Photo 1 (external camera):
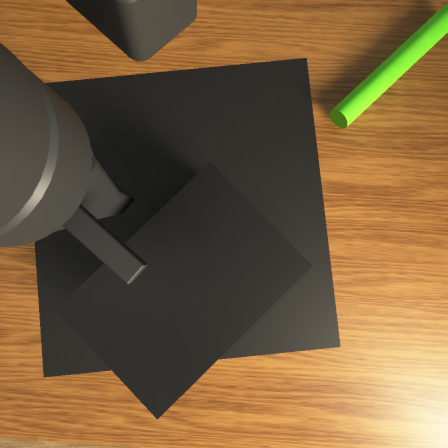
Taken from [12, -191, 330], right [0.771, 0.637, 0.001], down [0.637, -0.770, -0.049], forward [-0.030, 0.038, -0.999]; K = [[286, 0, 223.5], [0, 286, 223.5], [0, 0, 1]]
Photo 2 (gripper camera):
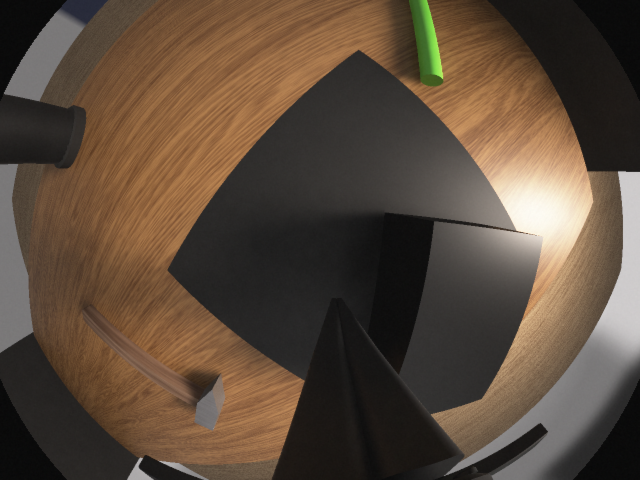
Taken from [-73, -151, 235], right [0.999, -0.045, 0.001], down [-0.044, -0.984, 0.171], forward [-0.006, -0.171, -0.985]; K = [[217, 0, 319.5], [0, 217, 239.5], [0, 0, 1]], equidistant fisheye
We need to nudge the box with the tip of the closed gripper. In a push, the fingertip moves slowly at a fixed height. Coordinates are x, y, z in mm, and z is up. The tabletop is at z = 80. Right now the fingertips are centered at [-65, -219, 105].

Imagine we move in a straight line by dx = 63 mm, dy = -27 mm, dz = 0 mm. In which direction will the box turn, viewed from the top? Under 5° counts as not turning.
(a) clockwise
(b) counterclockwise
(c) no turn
b

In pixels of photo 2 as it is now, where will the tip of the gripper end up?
[418, 329]

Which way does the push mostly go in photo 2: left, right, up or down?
right

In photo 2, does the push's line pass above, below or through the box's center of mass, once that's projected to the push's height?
Below it
